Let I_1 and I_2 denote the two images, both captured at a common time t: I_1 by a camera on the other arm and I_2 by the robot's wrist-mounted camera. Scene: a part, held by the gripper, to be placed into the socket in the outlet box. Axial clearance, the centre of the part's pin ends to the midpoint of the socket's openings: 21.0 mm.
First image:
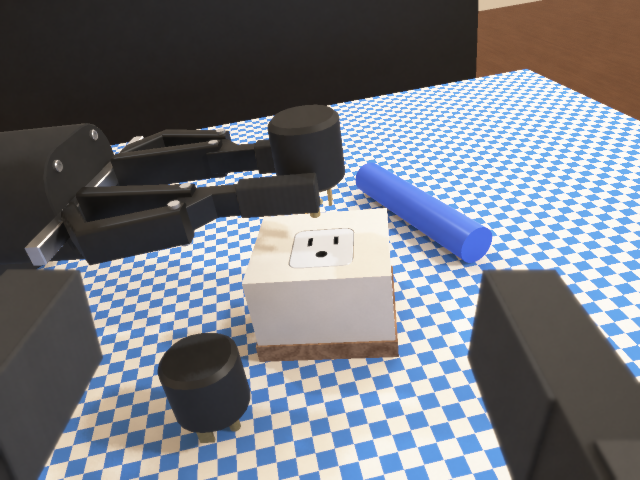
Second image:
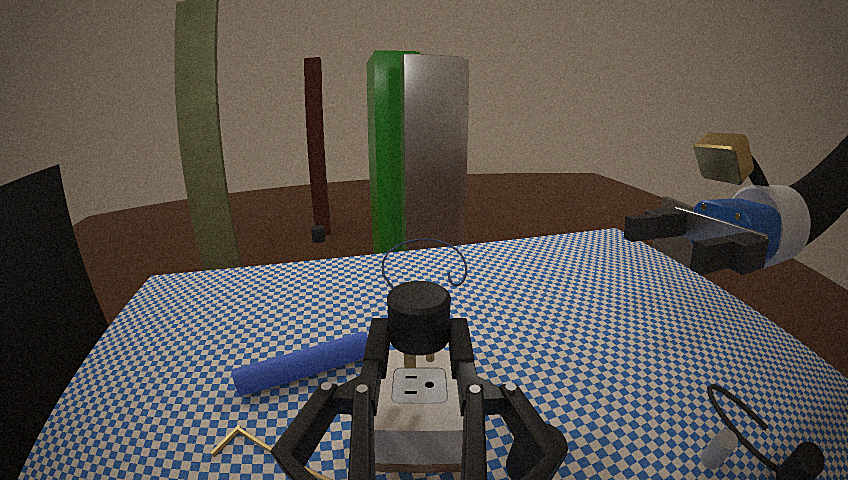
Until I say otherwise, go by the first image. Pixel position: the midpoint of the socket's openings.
x=322, y=247
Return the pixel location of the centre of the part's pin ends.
x=316, y=209
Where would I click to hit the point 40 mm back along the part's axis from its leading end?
x=303, y=126
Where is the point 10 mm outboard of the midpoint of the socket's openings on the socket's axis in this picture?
x=319, y=229
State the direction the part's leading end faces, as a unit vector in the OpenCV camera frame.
[0.13, 0.84, 0.53]
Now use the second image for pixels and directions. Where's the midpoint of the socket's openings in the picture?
x=419, y=384
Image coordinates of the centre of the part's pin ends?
x=419, y=359
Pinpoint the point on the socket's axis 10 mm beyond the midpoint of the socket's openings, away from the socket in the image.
x=419, y=373
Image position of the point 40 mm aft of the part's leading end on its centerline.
x=418, y=301
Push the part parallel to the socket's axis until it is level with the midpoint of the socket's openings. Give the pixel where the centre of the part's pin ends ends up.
x=419, y=384
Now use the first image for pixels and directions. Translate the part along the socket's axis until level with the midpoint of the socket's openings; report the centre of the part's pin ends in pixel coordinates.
x=322, y=247
